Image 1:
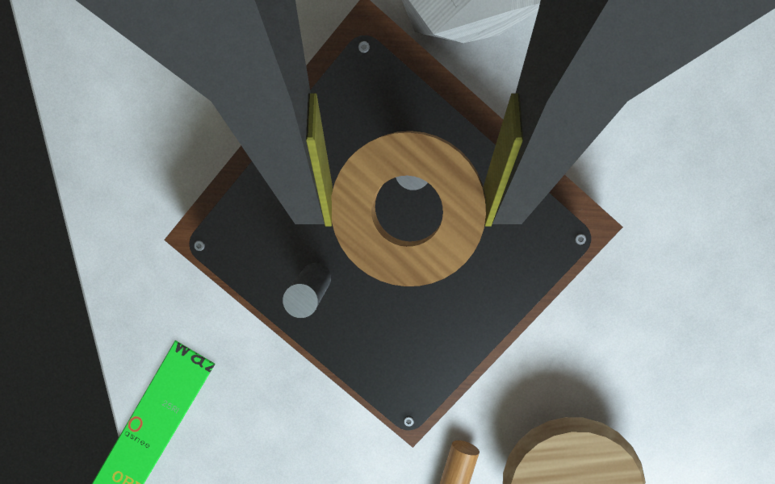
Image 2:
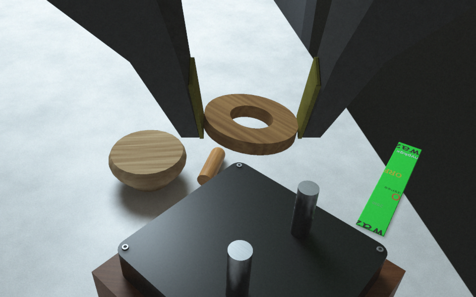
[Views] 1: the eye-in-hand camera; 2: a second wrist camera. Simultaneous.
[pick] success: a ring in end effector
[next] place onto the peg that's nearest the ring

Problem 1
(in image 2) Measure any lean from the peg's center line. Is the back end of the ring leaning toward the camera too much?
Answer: No
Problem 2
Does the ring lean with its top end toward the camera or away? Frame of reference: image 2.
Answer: away
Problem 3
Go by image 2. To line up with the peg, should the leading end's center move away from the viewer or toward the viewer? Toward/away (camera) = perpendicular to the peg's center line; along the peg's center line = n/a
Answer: Toward
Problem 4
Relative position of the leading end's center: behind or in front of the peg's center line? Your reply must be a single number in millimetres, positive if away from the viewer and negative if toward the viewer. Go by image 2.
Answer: +3.8
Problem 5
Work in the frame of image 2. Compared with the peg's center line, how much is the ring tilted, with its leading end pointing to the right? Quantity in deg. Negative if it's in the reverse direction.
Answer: -6
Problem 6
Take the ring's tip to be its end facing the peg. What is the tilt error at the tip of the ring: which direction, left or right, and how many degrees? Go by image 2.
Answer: Left, 6°
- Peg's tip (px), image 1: (413, 171)
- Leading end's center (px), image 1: (409, 207)
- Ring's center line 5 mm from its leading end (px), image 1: (407, 211)
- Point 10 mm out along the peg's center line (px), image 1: (412, 173)
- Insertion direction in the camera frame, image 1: [0.05, -0.17, 0.98]
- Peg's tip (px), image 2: (240, 250)
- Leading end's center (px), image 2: (249, 128)
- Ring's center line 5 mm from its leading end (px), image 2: (251, 117)
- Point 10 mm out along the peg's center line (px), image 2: (241, 236)
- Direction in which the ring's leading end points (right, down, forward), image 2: [-0.15, 0.81, 0.56]
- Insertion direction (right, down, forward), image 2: [-0.05, 0.78, 0.62]
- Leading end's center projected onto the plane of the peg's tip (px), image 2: (240, 244)
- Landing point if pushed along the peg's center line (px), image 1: (412, 182)
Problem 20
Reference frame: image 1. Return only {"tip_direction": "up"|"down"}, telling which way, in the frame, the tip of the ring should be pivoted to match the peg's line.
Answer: {"tip_direction": "down"}
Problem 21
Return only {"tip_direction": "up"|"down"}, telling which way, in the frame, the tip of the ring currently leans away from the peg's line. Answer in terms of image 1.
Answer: {"tip_direction": "up"}
